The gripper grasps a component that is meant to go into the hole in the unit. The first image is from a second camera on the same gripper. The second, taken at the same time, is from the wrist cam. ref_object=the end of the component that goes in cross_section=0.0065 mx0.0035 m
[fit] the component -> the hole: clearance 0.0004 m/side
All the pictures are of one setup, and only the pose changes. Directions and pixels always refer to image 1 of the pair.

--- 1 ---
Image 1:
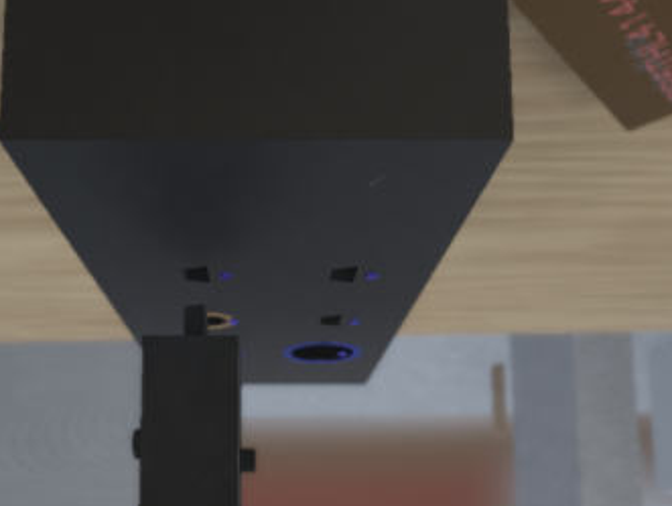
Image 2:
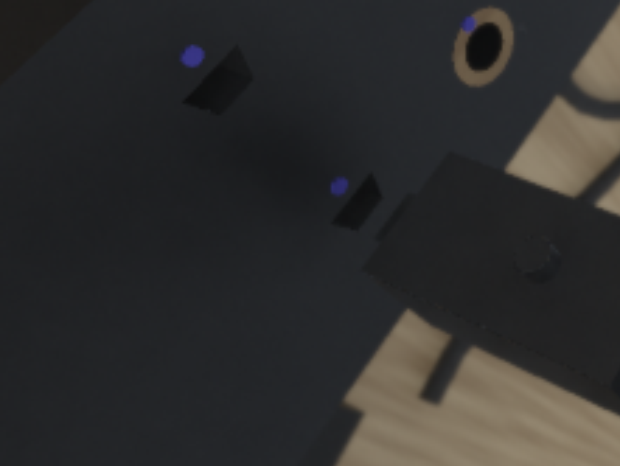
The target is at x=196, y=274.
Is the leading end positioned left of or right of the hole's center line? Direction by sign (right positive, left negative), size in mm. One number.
0.0
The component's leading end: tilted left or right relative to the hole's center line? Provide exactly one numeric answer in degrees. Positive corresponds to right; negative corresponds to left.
0
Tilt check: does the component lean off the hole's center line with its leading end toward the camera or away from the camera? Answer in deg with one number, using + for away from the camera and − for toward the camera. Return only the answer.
0

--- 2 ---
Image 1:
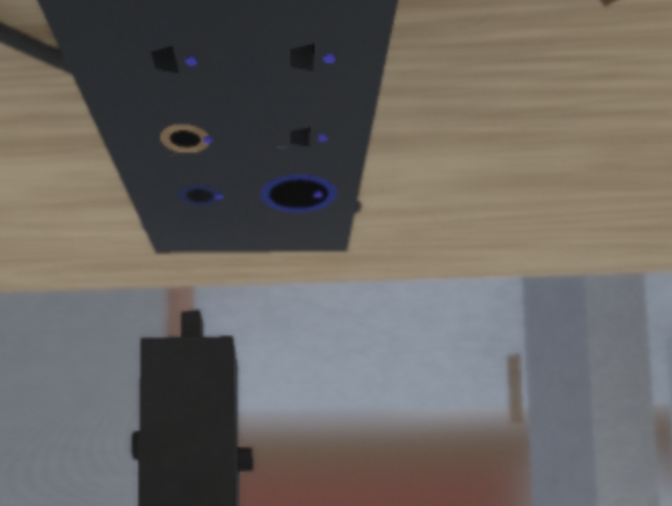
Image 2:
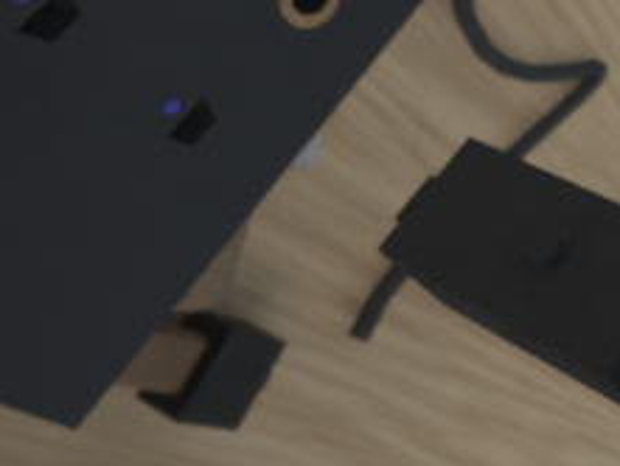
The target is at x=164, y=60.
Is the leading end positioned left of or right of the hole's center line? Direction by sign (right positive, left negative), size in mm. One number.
5.7
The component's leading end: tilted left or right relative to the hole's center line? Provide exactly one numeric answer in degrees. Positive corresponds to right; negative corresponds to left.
-1
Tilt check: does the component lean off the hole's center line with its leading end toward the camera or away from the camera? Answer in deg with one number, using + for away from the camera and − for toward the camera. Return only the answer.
4

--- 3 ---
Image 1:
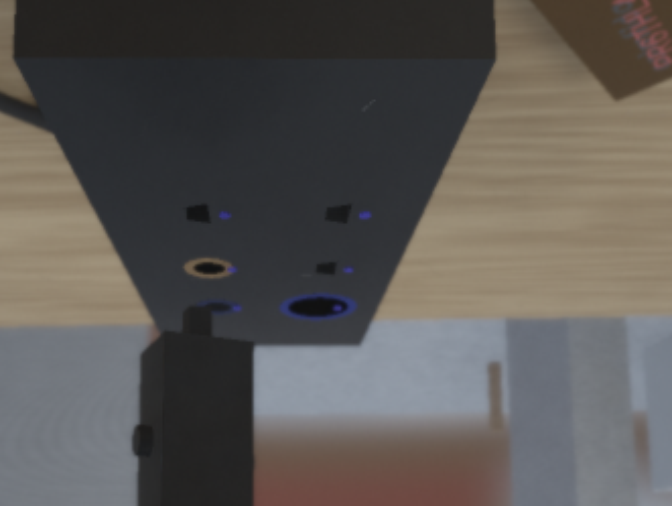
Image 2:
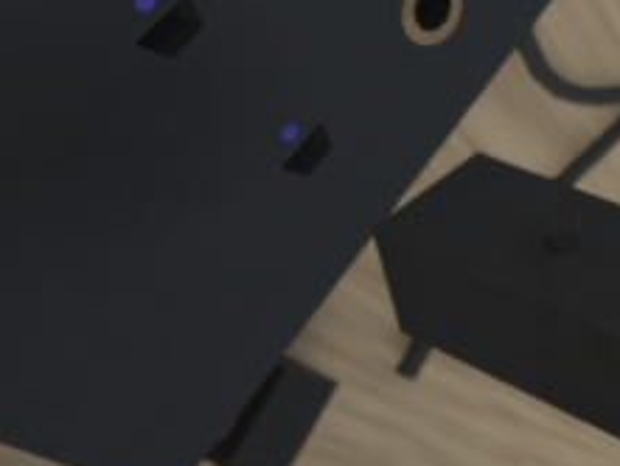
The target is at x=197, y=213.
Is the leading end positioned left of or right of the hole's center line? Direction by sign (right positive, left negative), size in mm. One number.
0.0
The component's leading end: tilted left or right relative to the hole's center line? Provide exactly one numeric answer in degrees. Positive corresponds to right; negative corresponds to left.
0
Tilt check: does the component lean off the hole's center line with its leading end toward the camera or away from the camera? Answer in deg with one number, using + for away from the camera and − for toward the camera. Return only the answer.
0

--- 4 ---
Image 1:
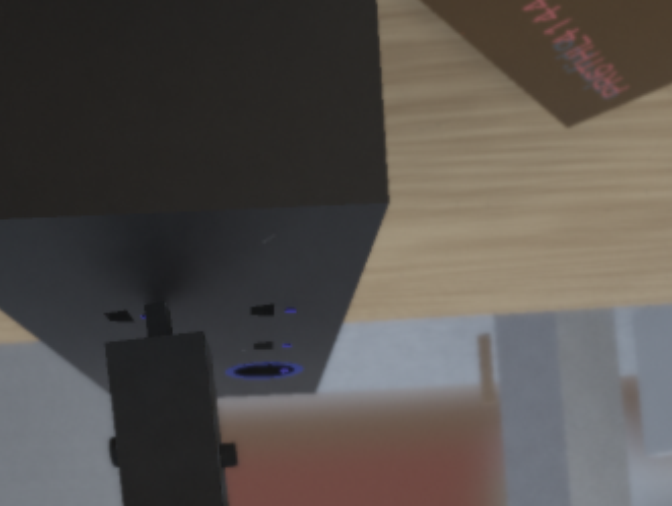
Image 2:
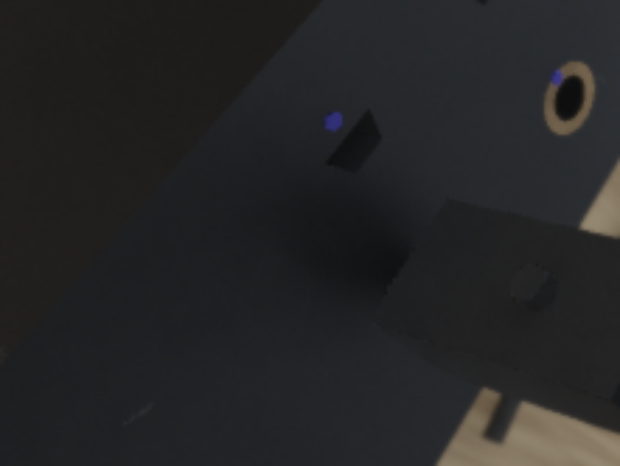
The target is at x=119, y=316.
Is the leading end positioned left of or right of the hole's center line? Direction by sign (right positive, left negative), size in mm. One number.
6.3
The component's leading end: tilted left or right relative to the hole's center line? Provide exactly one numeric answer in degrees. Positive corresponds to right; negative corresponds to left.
-5
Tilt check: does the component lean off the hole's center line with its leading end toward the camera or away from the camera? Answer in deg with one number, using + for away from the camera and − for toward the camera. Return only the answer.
-2

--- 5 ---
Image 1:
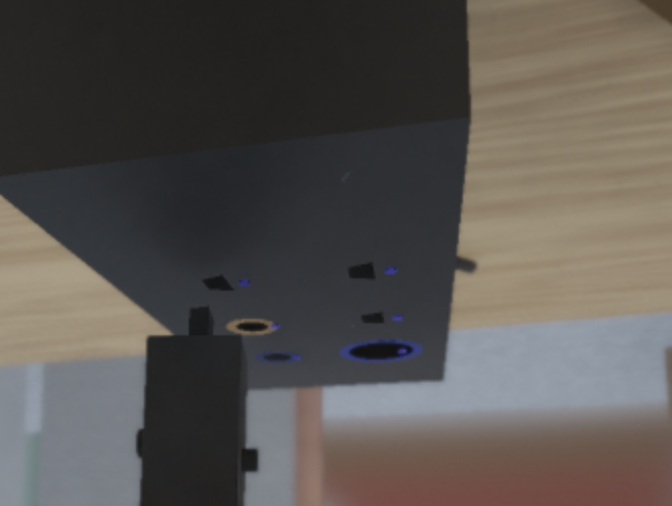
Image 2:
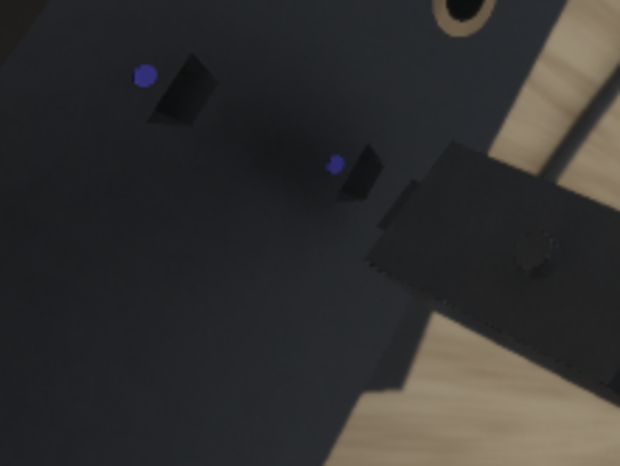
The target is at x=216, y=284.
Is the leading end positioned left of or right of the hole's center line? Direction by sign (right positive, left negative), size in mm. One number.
-2.6
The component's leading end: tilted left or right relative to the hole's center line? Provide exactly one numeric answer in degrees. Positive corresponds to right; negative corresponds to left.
1
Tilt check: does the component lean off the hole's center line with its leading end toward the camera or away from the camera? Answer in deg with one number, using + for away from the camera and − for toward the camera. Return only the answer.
2

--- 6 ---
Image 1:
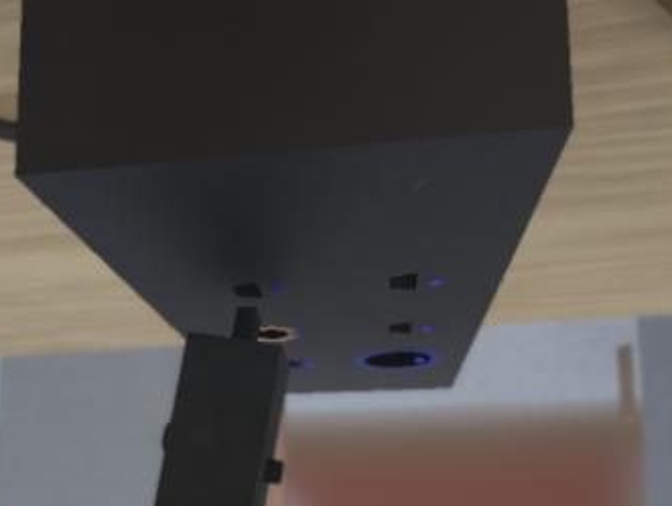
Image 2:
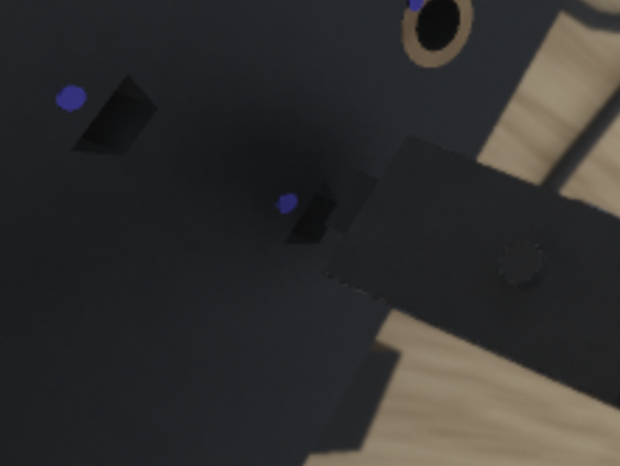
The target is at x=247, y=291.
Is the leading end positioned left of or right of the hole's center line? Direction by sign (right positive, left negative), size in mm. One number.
0.4
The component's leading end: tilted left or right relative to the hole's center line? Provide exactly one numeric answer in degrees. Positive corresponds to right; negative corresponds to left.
10
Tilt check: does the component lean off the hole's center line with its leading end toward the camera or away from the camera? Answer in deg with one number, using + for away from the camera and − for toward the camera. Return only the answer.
-2
